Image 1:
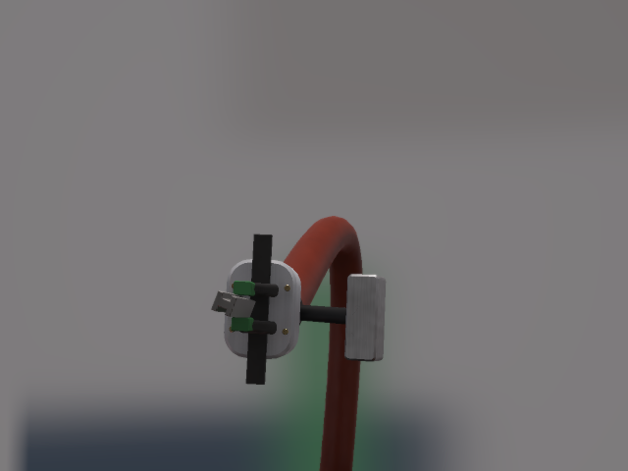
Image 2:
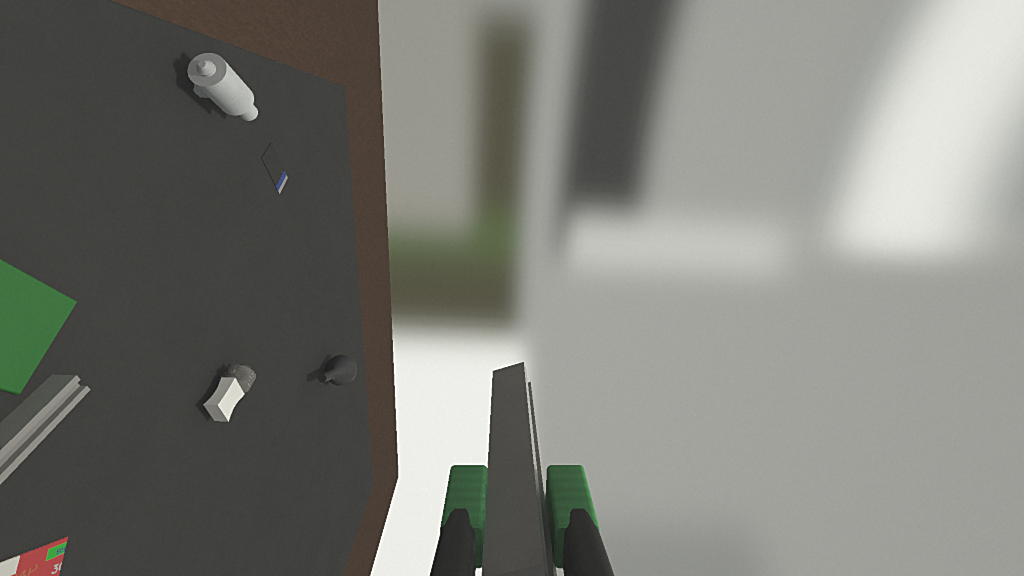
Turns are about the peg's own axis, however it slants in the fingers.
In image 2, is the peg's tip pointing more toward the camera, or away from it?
away
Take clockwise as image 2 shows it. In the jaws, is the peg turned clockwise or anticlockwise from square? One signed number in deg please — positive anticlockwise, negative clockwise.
18
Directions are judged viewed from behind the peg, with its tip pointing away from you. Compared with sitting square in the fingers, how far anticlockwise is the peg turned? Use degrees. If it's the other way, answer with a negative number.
18
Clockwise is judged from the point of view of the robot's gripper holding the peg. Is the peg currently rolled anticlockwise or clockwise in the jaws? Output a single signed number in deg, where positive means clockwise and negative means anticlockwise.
-18
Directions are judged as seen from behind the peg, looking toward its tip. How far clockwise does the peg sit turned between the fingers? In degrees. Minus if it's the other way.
-18
